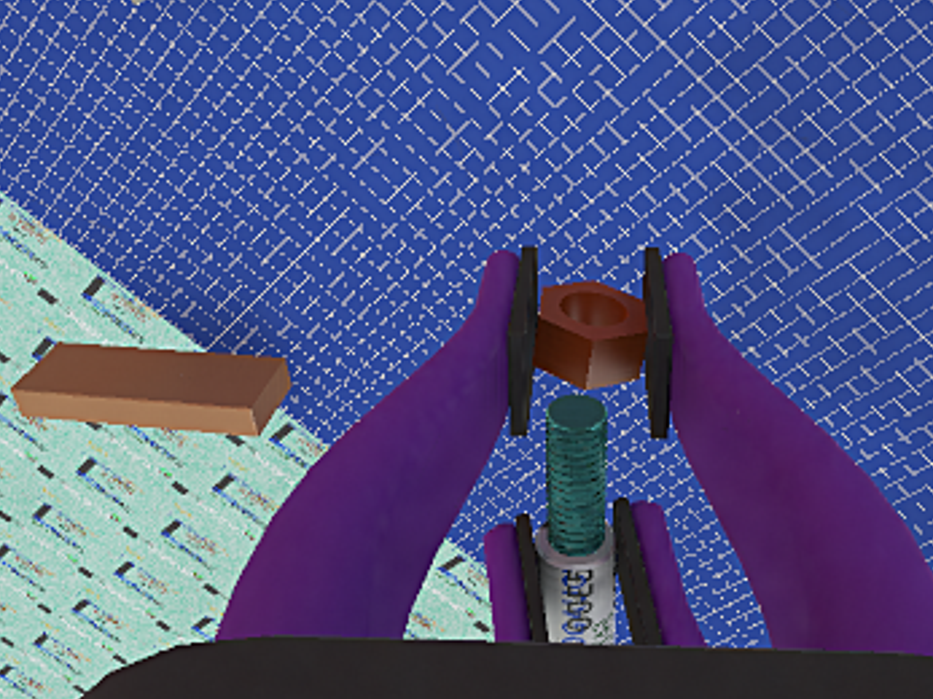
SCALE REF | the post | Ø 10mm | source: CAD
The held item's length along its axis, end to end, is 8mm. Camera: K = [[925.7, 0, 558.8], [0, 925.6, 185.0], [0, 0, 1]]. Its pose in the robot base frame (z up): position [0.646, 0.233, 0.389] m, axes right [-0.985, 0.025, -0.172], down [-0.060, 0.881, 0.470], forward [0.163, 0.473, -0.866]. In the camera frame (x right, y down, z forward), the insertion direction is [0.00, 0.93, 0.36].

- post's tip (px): (576, 410)
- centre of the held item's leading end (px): (585, 357)
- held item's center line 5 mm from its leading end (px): (590, 328)
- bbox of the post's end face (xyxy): [546, 393, 606, 428]
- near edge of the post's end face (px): (576, 428)
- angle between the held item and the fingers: 89.6°
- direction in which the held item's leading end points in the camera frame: [-0.13, 0.92, 0.37]
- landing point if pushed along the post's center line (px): (585, 416)
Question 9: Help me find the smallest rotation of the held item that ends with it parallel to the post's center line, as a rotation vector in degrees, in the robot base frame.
[-1, -1, 8]
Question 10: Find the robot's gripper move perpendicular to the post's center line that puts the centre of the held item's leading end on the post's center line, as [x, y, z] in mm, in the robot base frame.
[1.6, 0.2, -1.4]
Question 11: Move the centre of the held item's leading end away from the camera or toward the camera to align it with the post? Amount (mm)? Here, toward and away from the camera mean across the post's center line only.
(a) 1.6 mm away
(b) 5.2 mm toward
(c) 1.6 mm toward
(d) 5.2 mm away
a
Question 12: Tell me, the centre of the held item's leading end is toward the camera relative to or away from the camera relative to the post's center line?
toward
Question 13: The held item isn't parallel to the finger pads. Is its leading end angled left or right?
left
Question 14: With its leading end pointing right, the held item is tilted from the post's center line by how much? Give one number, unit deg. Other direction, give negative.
-7.6
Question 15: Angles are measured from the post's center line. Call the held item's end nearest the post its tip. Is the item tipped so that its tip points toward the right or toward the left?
Its tip points toward the left.
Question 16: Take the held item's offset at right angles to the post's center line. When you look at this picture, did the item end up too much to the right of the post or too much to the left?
right
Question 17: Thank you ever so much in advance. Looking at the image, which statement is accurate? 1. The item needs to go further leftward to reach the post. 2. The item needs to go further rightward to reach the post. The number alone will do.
1
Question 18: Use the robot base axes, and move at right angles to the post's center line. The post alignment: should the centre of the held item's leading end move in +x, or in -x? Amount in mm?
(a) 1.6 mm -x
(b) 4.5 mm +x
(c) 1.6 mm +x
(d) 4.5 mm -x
c
